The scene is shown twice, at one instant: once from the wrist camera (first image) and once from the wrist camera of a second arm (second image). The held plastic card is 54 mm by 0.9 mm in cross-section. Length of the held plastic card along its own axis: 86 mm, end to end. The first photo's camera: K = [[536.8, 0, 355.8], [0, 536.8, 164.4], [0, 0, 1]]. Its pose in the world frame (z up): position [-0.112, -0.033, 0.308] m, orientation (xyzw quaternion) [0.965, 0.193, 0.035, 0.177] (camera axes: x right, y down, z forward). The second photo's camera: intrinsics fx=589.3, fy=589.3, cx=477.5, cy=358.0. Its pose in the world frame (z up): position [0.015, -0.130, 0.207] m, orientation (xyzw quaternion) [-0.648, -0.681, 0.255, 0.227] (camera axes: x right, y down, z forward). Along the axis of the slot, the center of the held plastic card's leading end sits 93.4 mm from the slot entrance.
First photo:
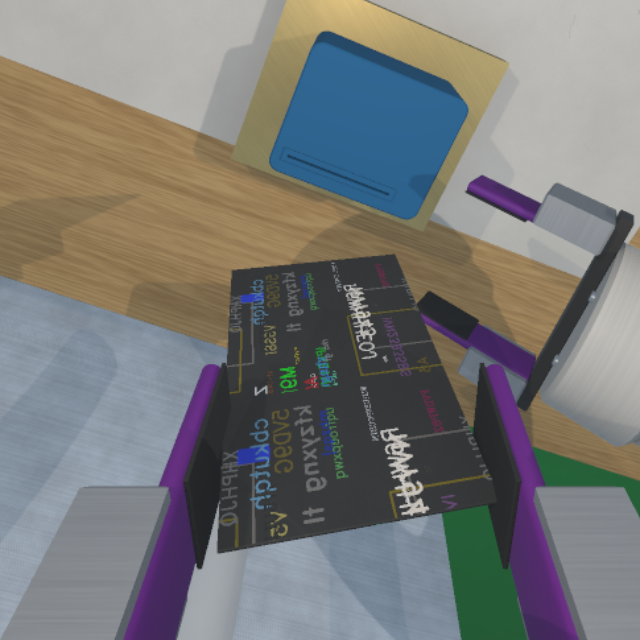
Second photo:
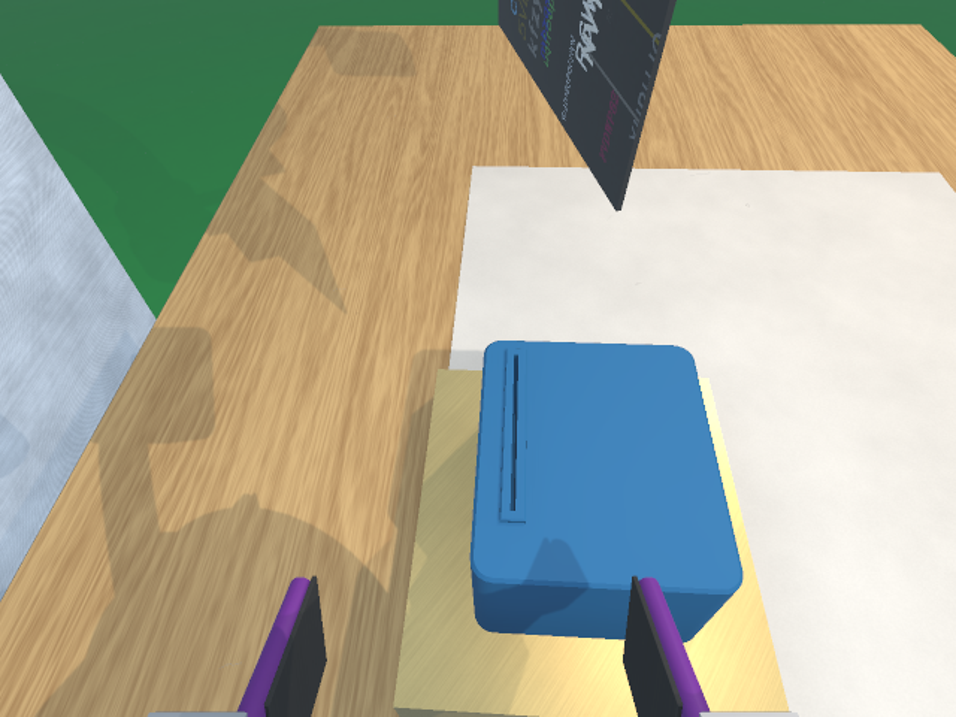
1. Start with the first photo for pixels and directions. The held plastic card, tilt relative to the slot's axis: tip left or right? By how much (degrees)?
left, 11°
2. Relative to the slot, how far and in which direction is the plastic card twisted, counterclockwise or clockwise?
It's twisted 23° counterclockwise.
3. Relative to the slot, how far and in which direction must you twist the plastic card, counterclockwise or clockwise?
Twist it 23° clockwise.
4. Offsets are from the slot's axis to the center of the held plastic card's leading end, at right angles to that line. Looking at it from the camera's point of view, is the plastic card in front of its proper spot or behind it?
front
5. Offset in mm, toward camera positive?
6 mm
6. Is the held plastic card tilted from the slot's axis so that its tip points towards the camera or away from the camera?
towards
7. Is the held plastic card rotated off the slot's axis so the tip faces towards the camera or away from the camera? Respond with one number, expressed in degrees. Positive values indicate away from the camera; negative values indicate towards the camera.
-3
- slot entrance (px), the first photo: [338, 175]
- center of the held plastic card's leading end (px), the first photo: [315, 262]
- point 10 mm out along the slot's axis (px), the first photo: [338, 183]
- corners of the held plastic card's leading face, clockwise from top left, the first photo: [236, 269], [390, 254], [390, 256], [236, 271]
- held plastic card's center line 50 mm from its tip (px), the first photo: [337, 378]
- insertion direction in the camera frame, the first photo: [0.00, -0.36, 0.93]
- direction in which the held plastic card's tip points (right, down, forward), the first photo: [-0.18, -0.41, 0.89]
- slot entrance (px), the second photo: [514, 424]
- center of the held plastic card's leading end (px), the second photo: [552, 106]
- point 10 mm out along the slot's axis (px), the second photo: [515, 405]
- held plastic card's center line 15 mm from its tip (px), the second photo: [560, 25]
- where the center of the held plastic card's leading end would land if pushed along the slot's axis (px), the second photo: [529, 405]
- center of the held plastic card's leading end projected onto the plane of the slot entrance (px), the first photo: [328, 163]
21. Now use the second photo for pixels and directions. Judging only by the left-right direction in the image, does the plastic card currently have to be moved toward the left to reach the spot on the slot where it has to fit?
Yes
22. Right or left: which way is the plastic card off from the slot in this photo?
It's off to the right.
